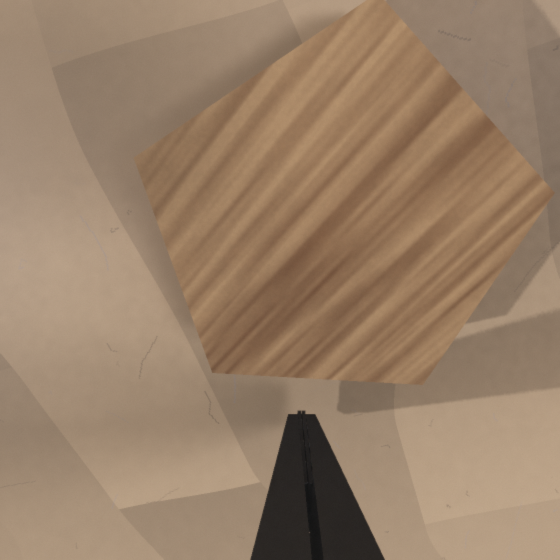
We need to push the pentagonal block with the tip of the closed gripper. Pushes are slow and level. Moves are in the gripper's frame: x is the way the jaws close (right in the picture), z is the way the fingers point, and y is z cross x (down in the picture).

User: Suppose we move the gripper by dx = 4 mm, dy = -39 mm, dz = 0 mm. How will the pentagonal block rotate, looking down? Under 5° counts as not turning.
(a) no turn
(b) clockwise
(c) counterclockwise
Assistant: a

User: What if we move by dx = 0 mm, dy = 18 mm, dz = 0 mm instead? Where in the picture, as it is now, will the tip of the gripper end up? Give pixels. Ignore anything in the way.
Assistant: (297, 476)

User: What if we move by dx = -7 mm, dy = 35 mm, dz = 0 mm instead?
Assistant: (273, 514)
